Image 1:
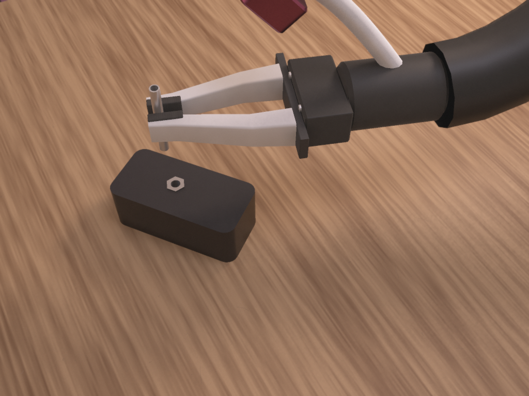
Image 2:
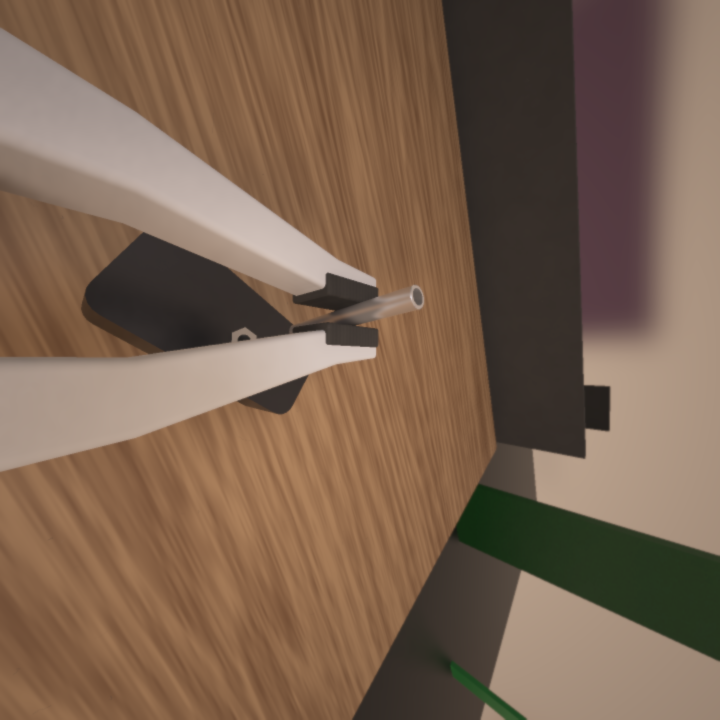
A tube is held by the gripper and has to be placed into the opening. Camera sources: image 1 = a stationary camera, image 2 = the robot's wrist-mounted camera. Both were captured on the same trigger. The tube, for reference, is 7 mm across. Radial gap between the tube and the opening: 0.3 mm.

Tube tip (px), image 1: x=164, y=147
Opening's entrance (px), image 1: x=175, y=183
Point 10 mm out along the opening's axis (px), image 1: x=174, y=175
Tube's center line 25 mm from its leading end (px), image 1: x=160, y=125
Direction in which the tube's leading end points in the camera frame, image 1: [-0.03, 0.55, 0.83]
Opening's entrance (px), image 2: x=244, y=341
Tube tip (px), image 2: x=296, y=332
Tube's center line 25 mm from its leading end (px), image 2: x=333, y=321
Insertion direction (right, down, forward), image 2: [-0.73, 0.00, 0.68]
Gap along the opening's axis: 44 mm
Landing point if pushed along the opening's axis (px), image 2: x=250, y=337
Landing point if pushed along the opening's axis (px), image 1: x=171, y=186

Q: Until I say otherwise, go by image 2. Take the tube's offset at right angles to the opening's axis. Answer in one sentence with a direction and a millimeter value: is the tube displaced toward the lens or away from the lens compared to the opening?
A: It is displaced 3 mm away from the lens.

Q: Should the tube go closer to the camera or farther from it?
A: Closer

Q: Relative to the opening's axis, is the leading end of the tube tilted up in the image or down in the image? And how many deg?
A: 5° down

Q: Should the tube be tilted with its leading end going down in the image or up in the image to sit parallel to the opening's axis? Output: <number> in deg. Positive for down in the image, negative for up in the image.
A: -5

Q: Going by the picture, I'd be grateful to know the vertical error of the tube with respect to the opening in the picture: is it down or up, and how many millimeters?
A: Up, 2 mm
